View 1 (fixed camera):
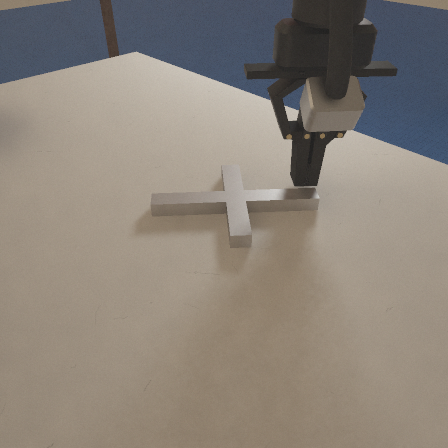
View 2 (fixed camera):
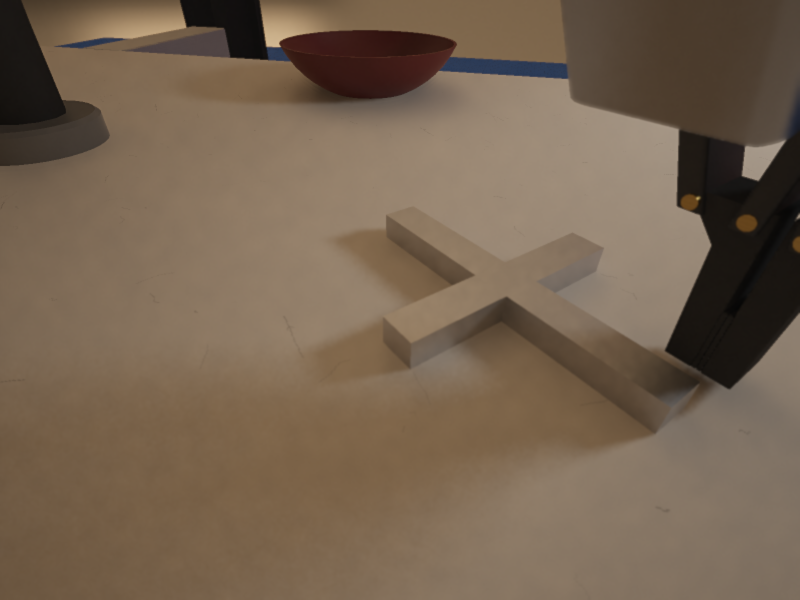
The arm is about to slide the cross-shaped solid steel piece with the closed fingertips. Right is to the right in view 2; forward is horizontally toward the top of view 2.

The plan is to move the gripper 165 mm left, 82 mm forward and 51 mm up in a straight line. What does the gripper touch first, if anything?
Nothing
